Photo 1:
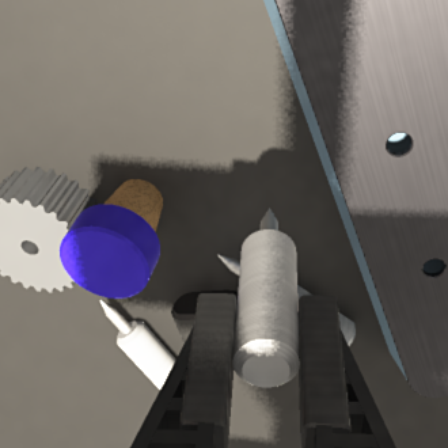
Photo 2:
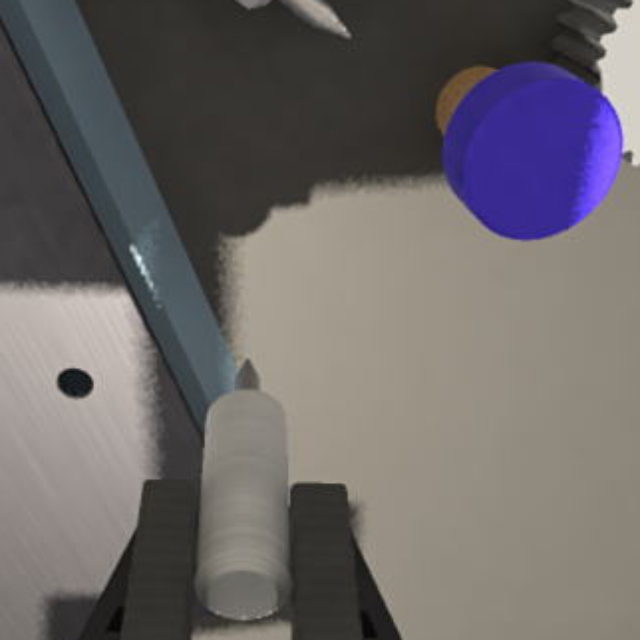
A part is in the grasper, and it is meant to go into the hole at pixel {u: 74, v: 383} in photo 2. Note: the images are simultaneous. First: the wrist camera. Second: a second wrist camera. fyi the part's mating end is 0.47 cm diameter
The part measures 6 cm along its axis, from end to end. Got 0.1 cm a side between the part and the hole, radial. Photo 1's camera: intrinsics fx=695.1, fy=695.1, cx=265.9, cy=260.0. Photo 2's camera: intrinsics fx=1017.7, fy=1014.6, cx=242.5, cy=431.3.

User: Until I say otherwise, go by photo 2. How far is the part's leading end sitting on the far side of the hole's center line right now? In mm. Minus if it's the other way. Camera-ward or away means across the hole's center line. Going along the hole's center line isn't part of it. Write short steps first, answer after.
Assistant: Photo 2: leading end at (247, 360), hole at (74, 383)
Photo 1: leading end at (269, 209), hole at (399, 144)
Let g be the gap along the axis, d the offset away from photo 2's camera, and s the offset to the right in photo 2
s ≈ 32.1 mm
In photo 2 it looks -12.4 mm out along the axis: 0.58 g + 0.81 d - 0.11 s = -12.4
In photo 1 it looks 5.7 mm out along the axis: 0.48 g - 0.75 d - 0.45 s = 5.7
Solving: g = 11.7 mm, d = -19.4 mm
=> -19.4
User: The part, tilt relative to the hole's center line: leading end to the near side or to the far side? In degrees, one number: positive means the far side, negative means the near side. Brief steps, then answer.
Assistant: If it were straight, the part would be seen about 32° from end-on
It's seen about 32° from end-on
Its back end leans 32 - 32 = 0°
=> 0
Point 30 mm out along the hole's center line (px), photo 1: (417, 203)
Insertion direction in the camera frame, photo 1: [0.02, -0.59, 0.80]
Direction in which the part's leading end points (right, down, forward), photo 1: [0.02, -0.59, 0.80]
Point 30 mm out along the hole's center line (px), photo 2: (49, 476)
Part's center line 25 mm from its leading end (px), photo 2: (245, 441)
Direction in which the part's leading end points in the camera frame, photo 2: [0.02, -0.59, 0.80]
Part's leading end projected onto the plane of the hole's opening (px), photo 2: (248, 327)
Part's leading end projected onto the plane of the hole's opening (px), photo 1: (270, 187)
